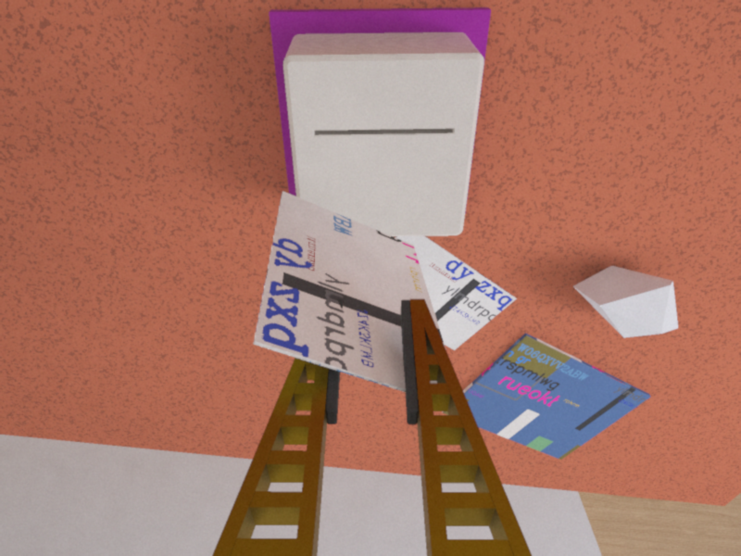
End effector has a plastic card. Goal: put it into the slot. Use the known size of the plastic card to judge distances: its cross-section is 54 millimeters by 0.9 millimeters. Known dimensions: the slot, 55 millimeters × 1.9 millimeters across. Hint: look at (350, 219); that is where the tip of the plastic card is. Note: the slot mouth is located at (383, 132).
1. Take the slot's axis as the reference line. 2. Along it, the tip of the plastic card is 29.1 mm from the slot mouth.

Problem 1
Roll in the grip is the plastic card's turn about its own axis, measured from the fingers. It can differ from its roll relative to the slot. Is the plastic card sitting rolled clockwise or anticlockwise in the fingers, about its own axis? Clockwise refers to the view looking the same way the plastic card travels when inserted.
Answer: Clockwise
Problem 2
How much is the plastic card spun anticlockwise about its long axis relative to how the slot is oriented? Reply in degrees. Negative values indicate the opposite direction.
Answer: -27
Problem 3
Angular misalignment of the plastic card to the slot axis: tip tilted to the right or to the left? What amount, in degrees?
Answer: Left, 3°
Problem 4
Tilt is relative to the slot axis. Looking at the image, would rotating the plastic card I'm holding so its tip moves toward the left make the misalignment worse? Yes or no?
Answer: Yes
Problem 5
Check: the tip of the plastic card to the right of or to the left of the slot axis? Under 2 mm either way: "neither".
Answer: Left
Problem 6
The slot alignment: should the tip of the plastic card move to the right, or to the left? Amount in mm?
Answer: Right, 15 mm
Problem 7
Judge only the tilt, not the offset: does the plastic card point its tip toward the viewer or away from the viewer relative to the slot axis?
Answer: Away
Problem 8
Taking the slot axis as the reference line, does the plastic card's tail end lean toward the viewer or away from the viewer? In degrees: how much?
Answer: Toward, 5°
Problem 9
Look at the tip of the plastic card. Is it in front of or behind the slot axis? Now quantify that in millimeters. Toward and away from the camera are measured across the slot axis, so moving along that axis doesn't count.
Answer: Behind, 22 mm
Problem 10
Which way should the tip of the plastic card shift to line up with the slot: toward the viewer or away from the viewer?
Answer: Toward
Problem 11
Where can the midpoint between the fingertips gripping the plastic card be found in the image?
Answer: (372, 306)
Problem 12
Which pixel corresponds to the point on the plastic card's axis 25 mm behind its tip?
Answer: (353, 252)
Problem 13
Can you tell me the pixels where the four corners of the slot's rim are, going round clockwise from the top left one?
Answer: (315, 130), (452, 128), (452, 133), (315, 135)
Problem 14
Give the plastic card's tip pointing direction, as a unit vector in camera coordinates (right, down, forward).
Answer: [-0.07, -0.53, 0.85]
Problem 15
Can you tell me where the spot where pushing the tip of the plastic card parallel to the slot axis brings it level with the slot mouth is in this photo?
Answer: (350, 184)
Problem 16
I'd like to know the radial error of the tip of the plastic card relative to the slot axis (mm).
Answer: 26 mm
